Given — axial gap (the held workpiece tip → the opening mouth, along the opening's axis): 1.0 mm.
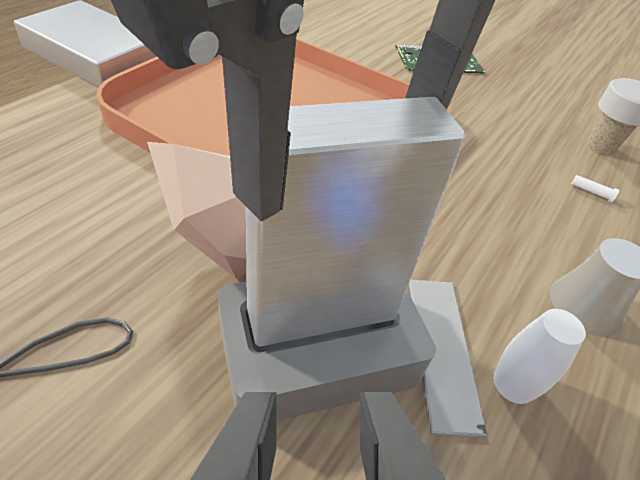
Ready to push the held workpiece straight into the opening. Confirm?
Yes. It's lined up and straight, so guide it straight in.

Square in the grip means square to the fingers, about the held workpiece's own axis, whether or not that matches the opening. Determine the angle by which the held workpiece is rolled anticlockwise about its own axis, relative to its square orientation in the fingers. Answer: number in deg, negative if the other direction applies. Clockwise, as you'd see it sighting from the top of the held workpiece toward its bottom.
-26.3

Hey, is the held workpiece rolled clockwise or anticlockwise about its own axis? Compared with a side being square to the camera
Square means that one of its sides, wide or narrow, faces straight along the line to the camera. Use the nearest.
Anticlockwise
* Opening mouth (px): (321, 313)
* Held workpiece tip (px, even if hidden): (322, 312)
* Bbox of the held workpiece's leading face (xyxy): [248, 283, 394, 345]
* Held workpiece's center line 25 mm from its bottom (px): (329, 271)
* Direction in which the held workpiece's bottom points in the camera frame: [-0.10, 0.68, 0.72]
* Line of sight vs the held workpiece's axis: 34.9°
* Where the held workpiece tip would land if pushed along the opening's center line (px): (321, 313)
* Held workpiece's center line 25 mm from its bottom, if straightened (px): (329, 271)
